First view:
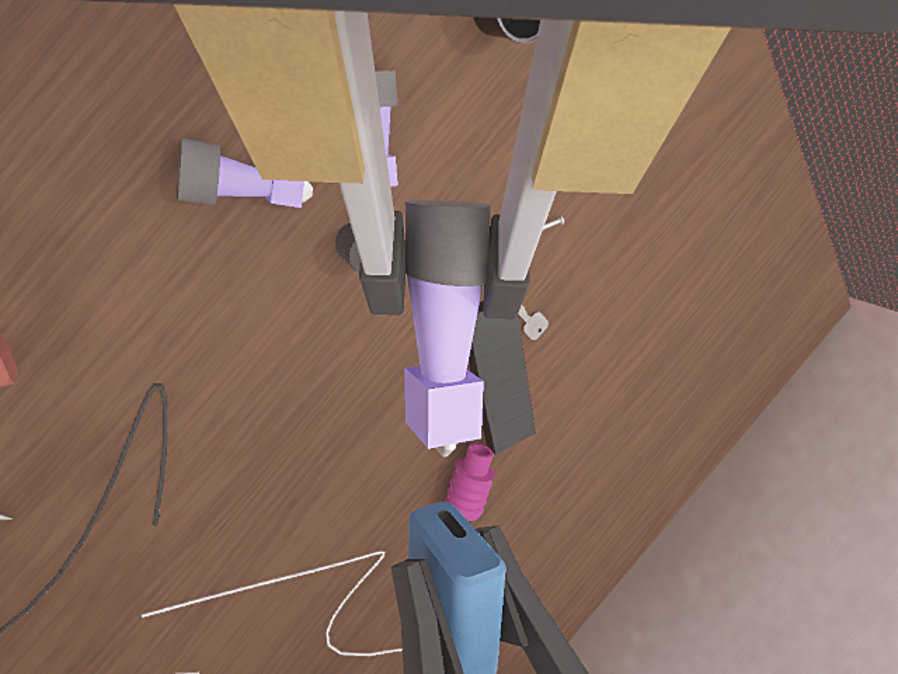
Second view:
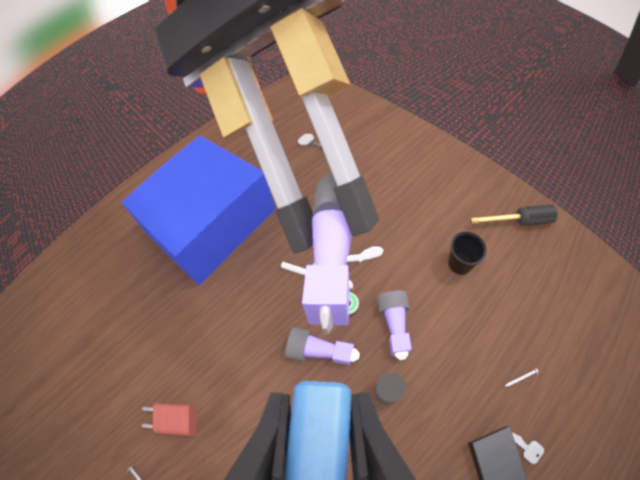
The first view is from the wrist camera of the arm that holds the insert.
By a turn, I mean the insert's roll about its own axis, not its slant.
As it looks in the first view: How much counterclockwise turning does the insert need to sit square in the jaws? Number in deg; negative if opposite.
-24

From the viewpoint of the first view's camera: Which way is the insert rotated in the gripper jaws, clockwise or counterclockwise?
Counterclockwise

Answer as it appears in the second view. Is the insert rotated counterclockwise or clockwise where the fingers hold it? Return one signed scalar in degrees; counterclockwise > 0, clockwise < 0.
-24

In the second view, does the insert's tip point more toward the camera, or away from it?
Toward

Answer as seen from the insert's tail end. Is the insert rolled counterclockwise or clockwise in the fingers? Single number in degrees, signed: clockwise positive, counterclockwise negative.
-24
